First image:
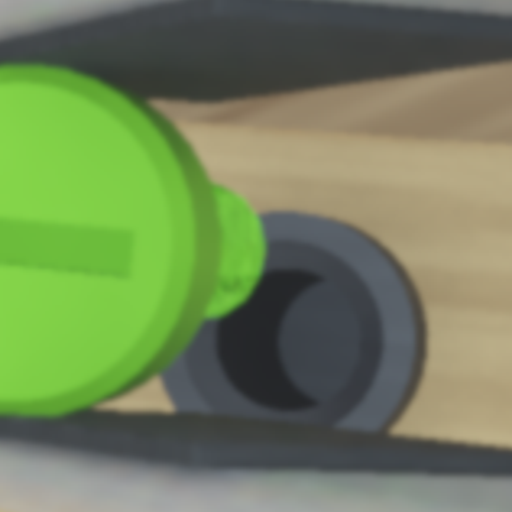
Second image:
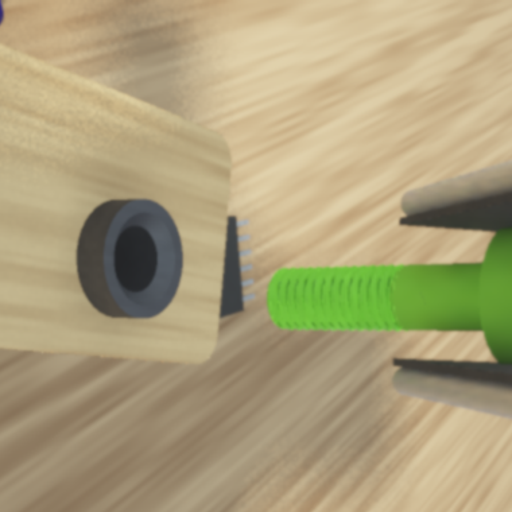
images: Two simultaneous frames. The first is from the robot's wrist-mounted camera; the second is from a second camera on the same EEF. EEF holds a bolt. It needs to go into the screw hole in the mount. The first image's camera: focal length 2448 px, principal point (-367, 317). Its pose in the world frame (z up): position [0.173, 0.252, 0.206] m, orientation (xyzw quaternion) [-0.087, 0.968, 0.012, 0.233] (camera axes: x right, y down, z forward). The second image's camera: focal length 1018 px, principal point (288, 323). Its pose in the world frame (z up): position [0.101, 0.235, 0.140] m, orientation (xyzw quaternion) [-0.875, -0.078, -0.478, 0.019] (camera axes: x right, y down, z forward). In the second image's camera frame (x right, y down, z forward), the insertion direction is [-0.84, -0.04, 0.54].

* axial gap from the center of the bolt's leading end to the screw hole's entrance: 23.2 mm

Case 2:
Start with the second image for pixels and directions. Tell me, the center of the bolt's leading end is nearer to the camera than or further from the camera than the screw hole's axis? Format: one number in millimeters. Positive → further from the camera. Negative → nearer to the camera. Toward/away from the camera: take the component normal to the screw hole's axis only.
-0.2

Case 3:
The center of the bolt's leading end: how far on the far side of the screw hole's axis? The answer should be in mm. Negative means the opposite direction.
-0.2
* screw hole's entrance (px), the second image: (145, 259)
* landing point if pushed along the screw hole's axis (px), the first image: (284, 264)

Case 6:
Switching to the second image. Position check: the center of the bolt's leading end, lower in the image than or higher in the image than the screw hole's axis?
lower

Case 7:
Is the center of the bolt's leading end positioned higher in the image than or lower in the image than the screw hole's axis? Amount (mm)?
4.9 mm lower
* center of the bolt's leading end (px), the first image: (195, 248)

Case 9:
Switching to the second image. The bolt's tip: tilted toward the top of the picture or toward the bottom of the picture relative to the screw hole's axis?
down
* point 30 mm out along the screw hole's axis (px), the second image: (331, 260)
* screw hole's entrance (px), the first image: (281, 339)
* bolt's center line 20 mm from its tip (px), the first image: (108, 245)

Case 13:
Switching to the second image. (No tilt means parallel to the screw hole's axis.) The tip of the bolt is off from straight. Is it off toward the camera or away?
away

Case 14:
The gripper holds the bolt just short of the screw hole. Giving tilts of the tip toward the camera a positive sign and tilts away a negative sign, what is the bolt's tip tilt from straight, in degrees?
-2°
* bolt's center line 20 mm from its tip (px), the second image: (424, 297)
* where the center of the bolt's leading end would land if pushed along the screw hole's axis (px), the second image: (143, 294)
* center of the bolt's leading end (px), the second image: (283, 298)

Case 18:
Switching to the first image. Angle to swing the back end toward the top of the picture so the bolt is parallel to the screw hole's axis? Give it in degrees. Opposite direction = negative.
2

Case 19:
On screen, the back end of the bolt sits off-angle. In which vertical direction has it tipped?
Down
